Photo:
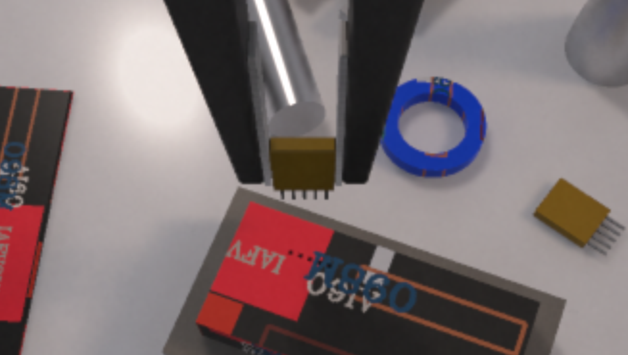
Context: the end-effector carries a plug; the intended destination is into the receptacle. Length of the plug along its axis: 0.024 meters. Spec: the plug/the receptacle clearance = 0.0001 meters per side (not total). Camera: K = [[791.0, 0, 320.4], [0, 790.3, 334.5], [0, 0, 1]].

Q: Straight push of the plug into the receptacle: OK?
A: No. Turn the plug 20.9° clockwise, as seen from its top. Move the plug 1 mm right and 10 mm to the near side. Then slide it straight in.
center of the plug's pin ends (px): (304, 198)
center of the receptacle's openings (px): (309, 259)
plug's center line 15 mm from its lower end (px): (303, 165)
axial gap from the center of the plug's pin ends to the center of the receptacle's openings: 14 mm
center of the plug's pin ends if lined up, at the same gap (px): (309, 235)
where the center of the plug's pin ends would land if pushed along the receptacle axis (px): (305, 223)
